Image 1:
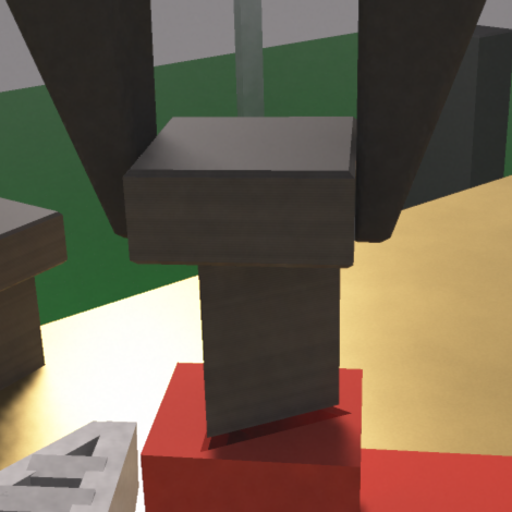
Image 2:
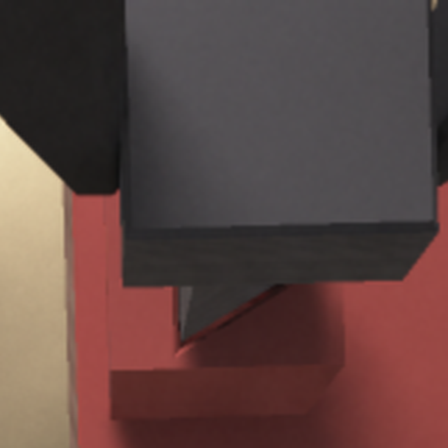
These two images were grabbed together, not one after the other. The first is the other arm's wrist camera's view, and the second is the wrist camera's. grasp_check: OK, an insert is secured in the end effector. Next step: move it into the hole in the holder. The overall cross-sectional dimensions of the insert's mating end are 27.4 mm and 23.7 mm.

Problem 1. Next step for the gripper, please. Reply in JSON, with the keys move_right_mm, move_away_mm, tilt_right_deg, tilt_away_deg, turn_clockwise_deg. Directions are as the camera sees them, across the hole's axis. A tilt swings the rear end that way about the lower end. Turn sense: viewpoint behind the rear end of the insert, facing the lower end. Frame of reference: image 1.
{"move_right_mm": 0.1, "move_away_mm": 0.0, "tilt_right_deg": 0, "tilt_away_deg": 0, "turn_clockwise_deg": 0}

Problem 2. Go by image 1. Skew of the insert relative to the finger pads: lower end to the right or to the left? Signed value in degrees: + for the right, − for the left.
0
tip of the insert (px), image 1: [258, 401]
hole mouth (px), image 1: [259, 408]
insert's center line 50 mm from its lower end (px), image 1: [250, 155]
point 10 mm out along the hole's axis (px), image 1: [257, 364]
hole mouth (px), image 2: [225, 264]
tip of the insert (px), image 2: [225, 259]
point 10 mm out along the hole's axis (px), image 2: [232, 238]
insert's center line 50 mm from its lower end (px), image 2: [274, 87]
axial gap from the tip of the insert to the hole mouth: 1.8 mm
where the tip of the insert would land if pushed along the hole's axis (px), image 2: [224, 264]
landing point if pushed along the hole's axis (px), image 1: [258, 408]
